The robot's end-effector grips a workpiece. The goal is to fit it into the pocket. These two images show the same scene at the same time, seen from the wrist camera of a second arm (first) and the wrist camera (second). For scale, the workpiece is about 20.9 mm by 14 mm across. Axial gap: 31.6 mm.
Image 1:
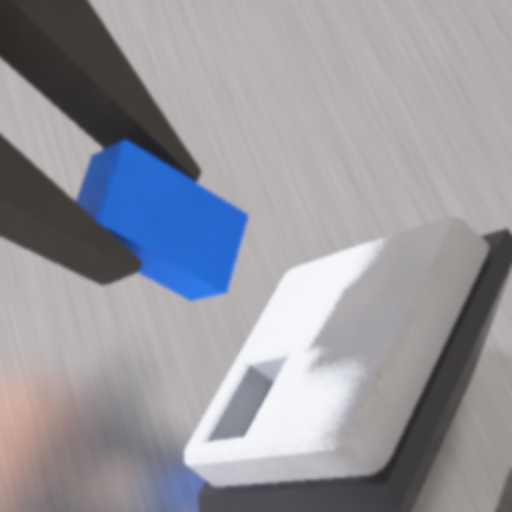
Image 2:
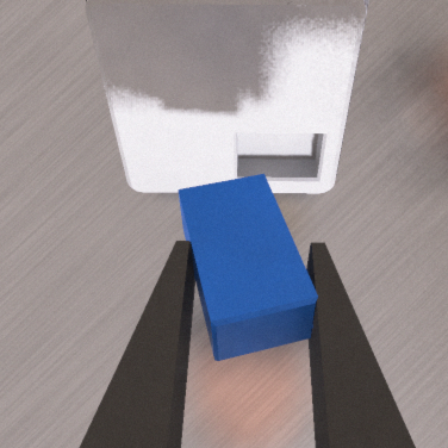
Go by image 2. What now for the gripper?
Swing the workpiece's tail end 15.4 degrees left and 4.8 degrees away from the camera, pivoting on its tip. Move the workpiece 15 mm right and 17 mm away from the camera. Then slide it straight in.
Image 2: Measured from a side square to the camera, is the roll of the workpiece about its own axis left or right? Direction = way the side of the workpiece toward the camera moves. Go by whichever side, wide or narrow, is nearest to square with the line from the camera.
Right
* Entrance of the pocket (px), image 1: (246, 396)
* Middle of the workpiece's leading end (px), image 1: (221, 259)
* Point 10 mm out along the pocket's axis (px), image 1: (218, 373)
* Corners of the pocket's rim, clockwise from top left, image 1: (247, 362), (289, 352), (244, 435), (203, 440)
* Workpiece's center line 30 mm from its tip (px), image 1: (122, 202)
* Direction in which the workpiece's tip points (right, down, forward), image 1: [0.76, 0.39, 0.52]
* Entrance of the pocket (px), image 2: (278, 158)
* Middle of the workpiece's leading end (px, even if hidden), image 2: (222, 200)
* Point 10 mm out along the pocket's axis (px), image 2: (279, 182)
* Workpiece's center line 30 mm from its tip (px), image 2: (254, 299)
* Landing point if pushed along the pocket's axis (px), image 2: (226, 116)
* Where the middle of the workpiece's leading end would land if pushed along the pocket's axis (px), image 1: (310, 340)
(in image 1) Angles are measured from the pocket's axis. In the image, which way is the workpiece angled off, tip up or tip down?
Tip up
